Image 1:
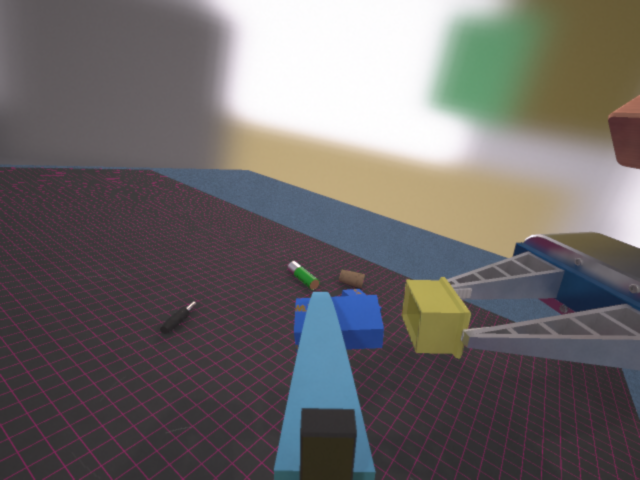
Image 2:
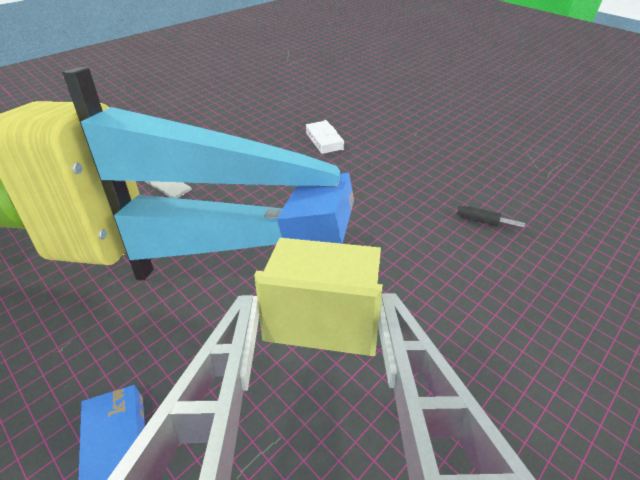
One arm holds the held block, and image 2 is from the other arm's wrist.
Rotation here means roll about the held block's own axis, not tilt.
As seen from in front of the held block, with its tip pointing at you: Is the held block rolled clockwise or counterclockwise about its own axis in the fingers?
counterclockwise
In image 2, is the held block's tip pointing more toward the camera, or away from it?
toward
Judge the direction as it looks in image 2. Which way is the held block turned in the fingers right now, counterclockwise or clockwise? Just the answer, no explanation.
counterclockwise
